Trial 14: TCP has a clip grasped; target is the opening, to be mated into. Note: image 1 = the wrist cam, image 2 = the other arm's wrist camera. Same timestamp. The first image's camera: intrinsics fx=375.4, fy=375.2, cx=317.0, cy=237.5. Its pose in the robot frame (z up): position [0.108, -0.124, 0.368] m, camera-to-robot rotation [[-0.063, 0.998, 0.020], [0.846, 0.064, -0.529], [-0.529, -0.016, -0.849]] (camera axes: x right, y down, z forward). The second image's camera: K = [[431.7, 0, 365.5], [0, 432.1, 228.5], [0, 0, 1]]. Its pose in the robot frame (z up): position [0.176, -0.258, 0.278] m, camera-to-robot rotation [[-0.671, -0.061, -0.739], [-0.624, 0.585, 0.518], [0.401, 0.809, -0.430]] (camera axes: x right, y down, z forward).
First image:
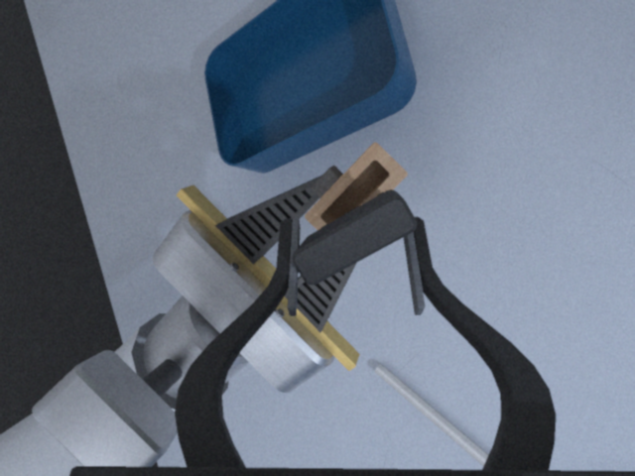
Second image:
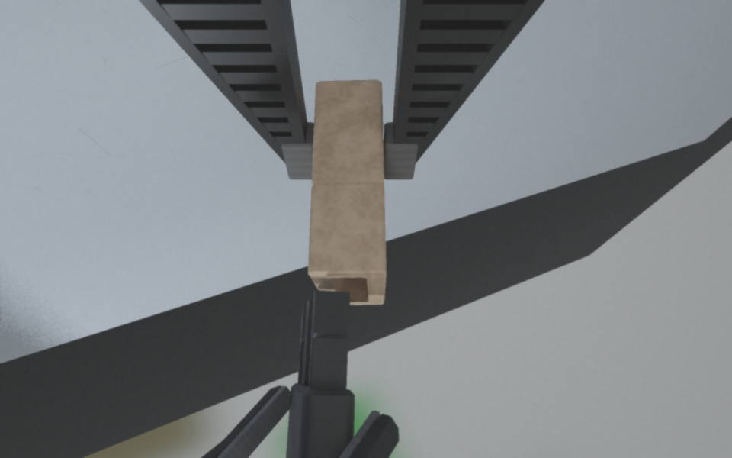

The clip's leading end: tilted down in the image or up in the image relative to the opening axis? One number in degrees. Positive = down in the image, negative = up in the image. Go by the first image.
0.5

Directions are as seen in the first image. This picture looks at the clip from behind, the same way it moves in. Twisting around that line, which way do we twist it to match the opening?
Counterclockwise.

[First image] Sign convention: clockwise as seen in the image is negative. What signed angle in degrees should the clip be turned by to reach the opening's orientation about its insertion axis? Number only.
15.5

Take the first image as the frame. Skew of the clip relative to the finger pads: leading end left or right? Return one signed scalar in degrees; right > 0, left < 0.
5.4

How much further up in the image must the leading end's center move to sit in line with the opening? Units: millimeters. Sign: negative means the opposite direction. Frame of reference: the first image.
8

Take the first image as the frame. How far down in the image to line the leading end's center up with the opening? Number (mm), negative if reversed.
-8

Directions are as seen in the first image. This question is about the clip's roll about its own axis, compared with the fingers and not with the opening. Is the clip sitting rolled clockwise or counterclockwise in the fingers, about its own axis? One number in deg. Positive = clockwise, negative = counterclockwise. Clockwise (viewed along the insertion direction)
-29.7
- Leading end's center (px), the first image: (357, 218)
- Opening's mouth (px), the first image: (354, 196)
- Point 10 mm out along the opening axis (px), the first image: (351, 198)
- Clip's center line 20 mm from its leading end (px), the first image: (355, 227)
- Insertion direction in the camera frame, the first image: [0.18, -0.20, 0.96]
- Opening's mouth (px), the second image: (351, 291)
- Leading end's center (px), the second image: (324, 299)
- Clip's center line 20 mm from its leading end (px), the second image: (319, 385)
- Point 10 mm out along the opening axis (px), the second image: (351, 330)
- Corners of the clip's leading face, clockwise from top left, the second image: (315, 289), (350, 292), (330, 306), (302, 305)
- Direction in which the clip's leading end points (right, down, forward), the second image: [0.02, -0.95, 0.30]
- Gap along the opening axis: 3 mm
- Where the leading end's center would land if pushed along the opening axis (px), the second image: (324, 287)
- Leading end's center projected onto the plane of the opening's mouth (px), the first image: (357, 217)

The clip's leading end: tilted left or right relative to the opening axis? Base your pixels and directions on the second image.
Right

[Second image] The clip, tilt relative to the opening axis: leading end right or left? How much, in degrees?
1.6° right
